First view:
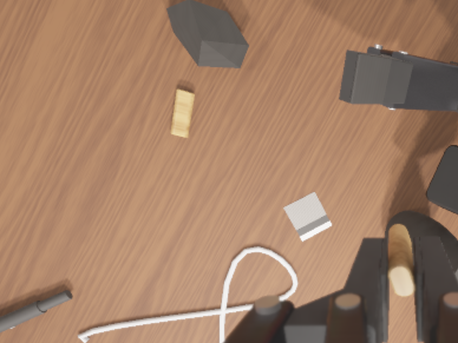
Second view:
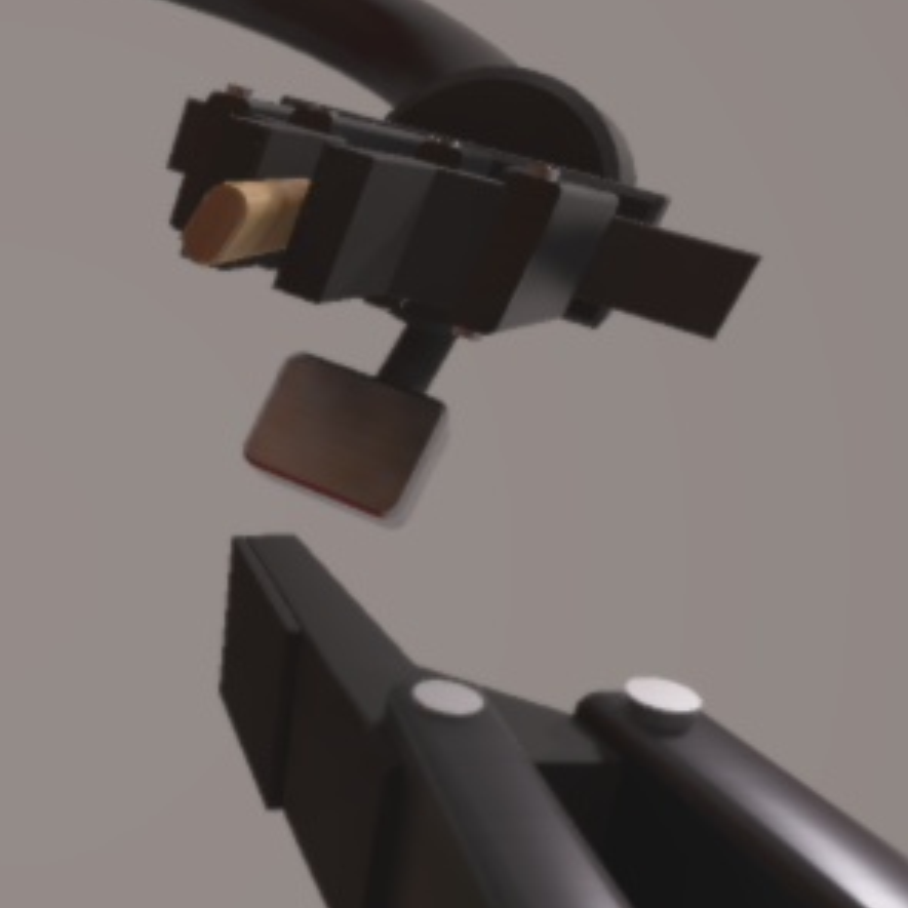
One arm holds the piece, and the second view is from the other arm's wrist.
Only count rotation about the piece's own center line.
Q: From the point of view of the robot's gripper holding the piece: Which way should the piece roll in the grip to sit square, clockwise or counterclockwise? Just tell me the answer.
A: clockwise
